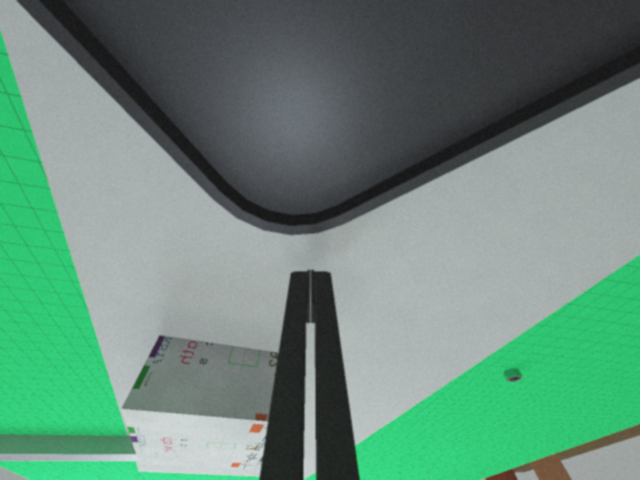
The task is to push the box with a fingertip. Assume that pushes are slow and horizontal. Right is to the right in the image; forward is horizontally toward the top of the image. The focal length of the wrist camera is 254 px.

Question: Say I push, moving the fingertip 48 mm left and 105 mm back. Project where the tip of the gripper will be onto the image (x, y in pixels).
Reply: (244, 386)

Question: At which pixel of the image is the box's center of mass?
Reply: (212, 411)

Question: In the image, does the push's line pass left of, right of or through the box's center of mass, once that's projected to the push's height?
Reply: Right of it

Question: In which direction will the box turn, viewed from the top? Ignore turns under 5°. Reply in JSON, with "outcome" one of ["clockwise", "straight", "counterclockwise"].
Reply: {"outcome": "clockwise"}

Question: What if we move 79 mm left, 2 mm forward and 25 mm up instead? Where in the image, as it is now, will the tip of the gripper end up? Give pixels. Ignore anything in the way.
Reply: (81, 332)
